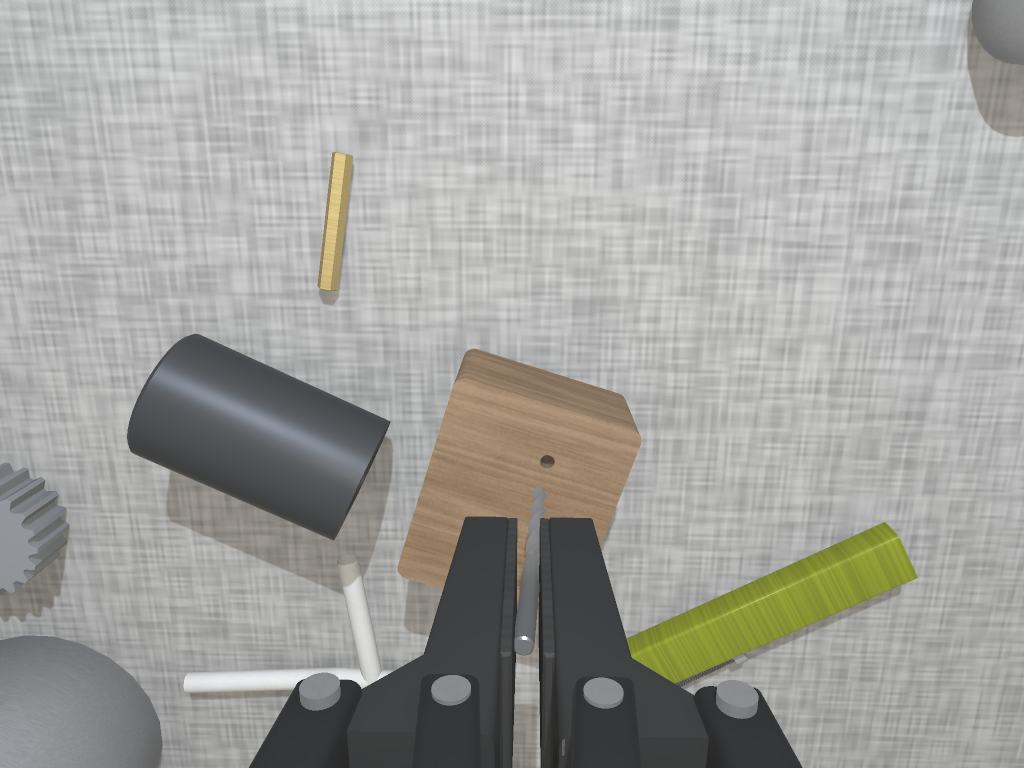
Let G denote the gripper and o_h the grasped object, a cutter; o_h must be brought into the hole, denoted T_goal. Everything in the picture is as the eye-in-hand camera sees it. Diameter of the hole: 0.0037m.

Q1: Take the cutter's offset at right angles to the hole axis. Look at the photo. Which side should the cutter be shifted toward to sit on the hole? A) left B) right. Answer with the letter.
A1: B
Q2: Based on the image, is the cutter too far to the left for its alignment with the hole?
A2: Yes
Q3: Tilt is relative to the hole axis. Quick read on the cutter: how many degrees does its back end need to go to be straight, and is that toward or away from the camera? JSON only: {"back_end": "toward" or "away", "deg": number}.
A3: {"back_end": "away", "deg": 1.8}
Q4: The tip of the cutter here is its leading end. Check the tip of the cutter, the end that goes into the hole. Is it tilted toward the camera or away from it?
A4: Away from it
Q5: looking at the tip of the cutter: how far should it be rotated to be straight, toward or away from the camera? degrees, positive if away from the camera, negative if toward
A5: -1.8°
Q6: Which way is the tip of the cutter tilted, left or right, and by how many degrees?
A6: Right, 3.2 degrees
